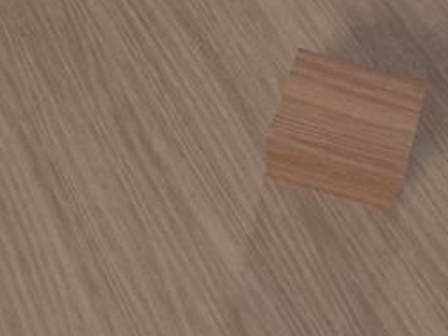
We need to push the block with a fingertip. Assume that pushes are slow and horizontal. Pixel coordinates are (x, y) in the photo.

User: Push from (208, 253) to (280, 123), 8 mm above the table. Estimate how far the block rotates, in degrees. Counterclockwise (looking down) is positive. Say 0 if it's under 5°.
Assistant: -30
